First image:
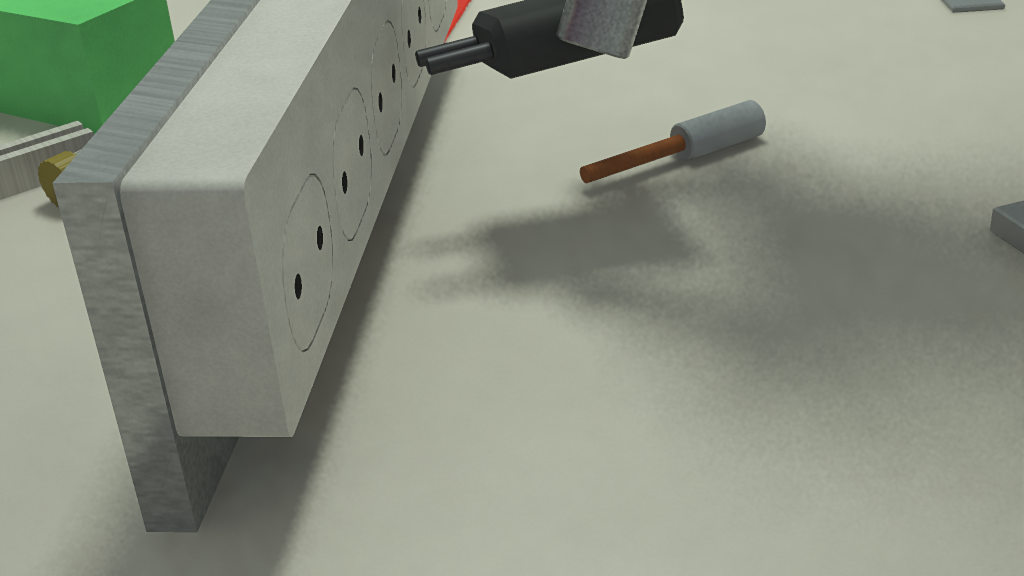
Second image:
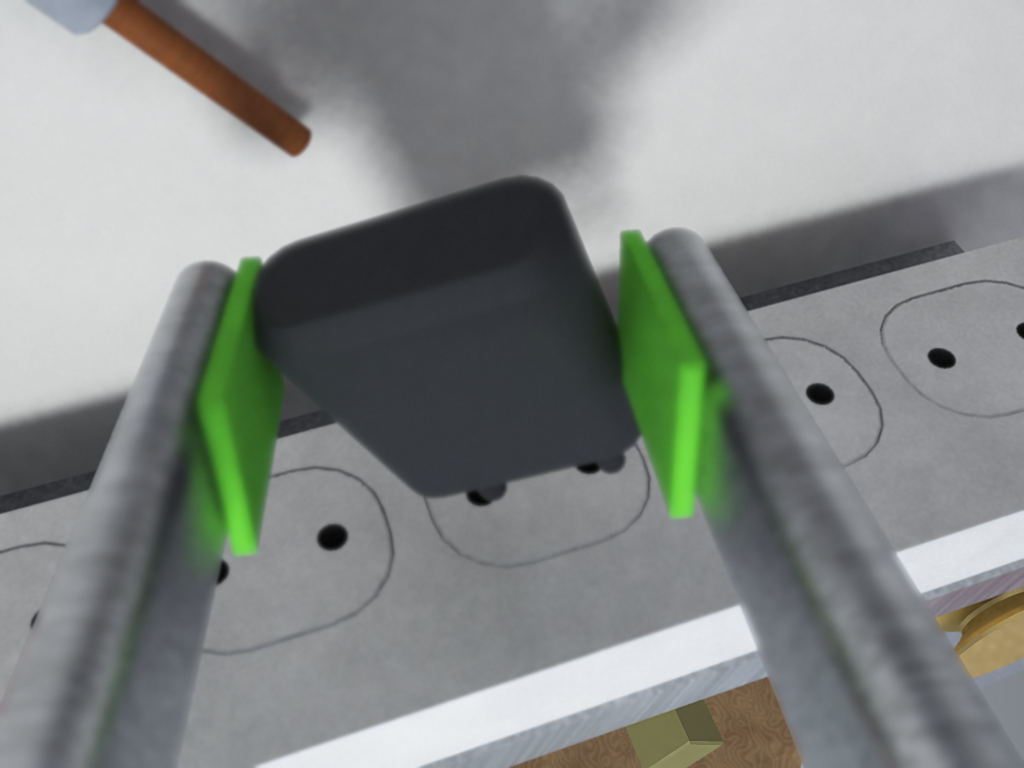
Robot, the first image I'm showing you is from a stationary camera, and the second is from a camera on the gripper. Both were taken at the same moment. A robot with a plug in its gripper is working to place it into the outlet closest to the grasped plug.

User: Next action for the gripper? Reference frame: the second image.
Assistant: Swing the plug's back end 16° right and 14° farther from the camera, pivoting on its leading end. Roll it 14° counterclockwise, as seen from its back end. Move the plug 3 mm left and 6 mm farther from the camera. Then push it straight in.
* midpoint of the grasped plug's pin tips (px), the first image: (421, 63)
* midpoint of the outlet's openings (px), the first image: (387, 87)
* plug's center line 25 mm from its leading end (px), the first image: (517, 38)
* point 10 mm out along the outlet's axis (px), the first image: (426, 86)
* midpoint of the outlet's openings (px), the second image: (535, 477)
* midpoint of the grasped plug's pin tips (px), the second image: (552, 475)
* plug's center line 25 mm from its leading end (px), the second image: (506, 411)
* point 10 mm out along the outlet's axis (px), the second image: (536, 442)
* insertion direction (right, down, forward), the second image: [0.01, 0.63, 0.78]
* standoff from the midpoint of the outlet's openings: 10 mm
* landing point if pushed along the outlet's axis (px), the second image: (551, 508)
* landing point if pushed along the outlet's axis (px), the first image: (384, 64)

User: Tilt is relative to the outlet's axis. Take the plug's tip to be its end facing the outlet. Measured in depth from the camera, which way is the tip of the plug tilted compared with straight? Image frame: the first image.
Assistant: Toward the camera

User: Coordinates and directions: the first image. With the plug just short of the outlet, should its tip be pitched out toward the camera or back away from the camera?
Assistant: Back away from the camera

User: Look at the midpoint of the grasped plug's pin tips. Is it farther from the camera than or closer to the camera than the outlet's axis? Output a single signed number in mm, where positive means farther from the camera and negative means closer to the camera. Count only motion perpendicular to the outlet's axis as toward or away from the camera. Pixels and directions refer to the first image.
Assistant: -3
